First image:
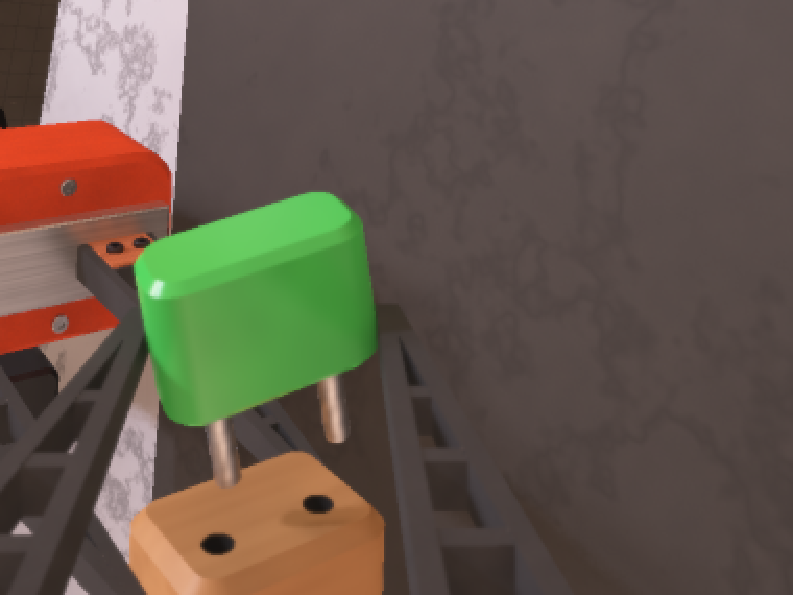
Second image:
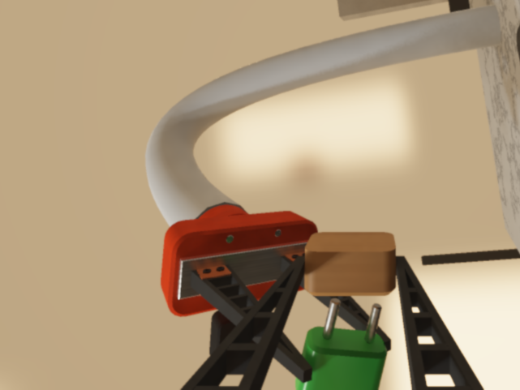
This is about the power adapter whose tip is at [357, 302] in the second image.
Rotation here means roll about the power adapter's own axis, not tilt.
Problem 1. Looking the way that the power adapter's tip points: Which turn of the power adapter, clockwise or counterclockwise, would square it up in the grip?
Clockwise
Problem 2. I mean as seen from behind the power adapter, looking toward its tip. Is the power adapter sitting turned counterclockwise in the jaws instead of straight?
Yes
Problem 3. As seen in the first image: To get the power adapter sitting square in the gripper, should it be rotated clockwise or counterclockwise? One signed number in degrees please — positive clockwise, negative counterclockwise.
21
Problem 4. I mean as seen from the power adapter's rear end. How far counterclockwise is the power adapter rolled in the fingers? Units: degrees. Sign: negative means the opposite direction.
21
